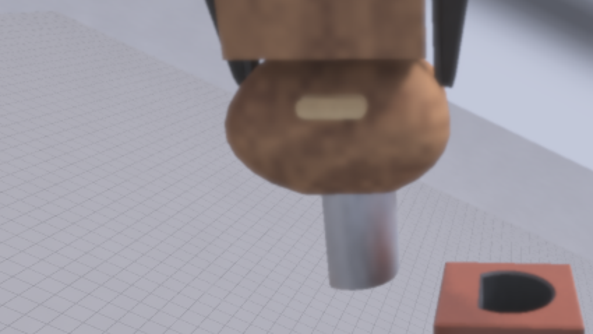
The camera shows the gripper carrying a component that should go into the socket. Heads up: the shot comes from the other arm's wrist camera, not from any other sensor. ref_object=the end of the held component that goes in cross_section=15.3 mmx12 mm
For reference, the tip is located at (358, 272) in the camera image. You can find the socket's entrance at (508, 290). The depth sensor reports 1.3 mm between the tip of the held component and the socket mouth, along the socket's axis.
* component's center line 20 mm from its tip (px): (350, 167)
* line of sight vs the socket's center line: 63°
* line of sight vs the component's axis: 65°
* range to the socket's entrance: 12.0 cm
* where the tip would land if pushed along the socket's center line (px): (358, 278)
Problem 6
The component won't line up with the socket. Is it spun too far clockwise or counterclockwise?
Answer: It's spun 6° too far counterclockwise.
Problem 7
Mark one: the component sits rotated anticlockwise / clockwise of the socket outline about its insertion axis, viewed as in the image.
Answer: anticlockwise
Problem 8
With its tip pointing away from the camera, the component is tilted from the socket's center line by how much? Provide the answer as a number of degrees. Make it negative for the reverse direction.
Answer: 0
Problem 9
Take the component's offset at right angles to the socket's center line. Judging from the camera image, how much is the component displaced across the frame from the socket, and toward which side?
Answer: 27.1 mm toward the left
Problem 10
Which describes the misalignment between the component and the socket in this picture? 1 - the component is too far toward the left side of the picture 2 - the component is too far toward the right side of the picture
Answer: 1
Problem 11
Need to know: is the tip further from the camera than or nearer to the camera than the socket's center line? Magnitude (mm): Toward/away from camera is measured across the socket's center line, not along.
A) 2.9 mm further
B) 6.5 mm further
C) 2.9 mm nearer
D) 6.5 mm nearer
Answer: B
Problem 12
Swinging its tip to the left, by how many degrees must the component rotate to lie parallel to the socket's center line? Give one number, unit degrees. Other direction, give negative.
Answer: 0
